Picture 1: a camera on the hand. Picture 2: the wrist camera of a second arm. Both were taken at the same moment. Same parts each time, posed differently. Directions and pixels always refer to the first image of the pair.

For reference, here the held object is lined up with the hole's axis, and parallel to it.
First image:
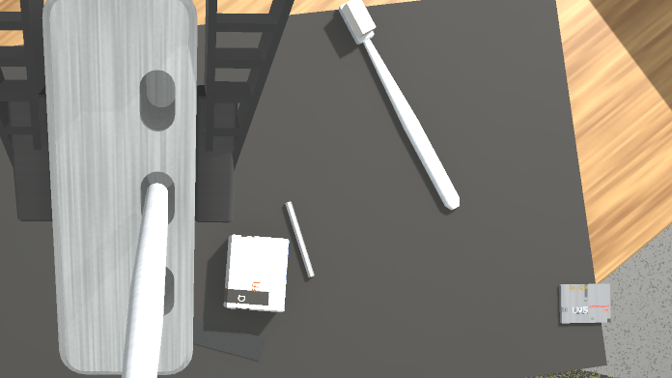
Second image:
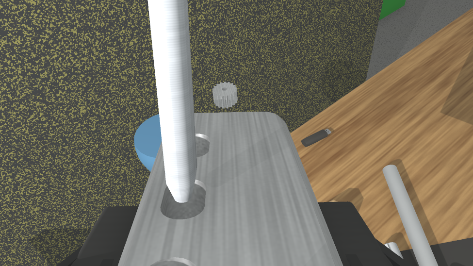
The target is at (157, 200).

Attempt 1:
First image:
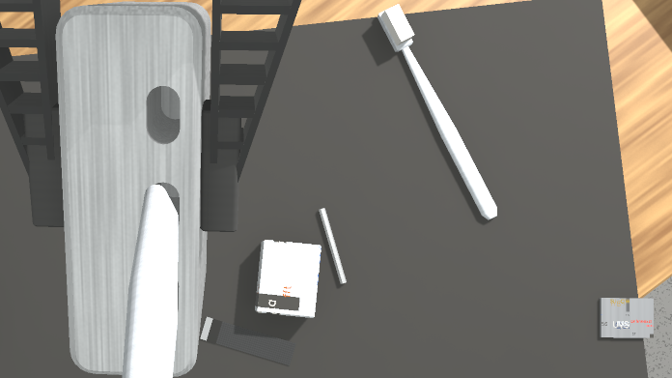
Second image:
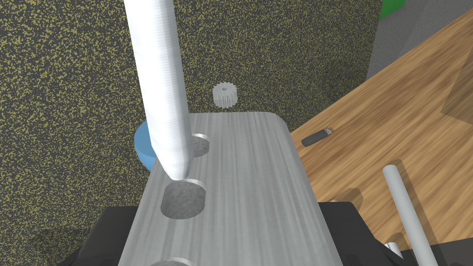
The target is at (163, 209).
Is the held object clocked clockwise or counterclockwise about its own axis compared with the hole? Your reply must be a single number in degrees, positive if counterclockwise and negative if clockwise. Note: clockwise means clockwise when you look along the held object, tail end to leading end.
26.6
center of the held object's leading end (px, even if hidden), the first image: (161, 201)

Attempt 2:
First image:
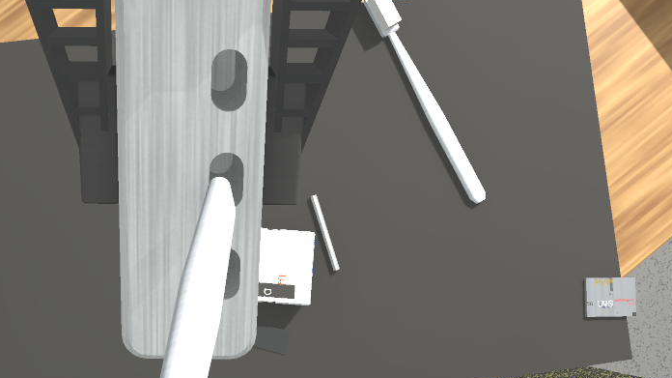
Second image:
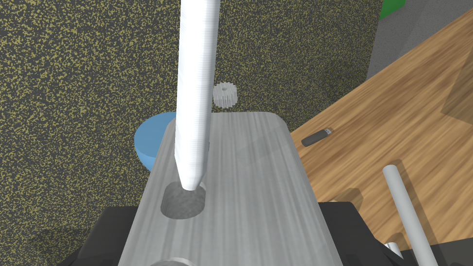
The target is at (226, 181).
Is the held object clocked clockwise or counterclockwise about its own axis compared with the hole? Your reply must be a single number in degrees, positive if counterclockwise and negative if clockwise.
13.9
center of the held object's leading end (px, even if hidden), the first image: (223, 194)

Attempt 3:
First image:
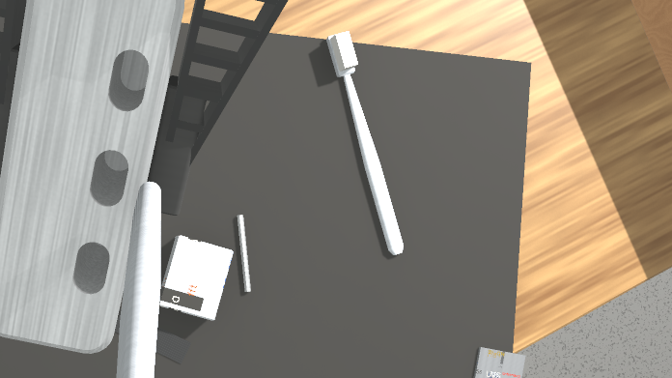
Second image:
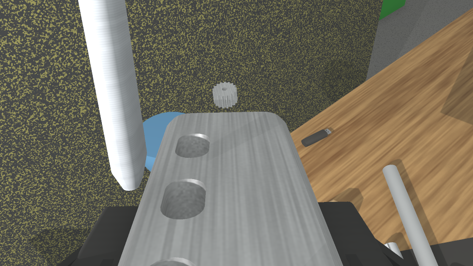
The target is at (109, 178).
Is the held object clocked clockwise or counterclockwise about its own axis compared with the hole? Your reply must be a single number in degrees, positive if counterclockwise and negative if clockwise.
-1.3
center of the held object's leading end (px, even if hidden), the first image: (147, 199)

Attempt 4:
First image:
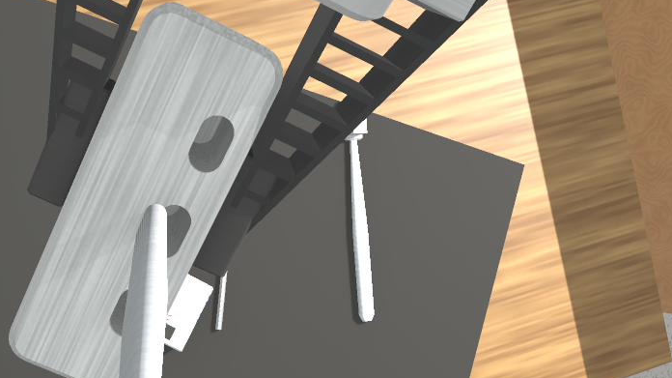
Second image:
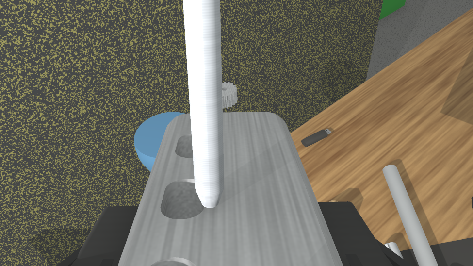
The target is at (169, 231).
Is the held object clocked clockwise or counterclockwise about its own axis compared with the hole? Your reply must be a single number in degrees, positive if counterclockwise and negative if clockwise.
3.4
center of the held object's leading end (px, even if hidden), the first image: (151, 221)
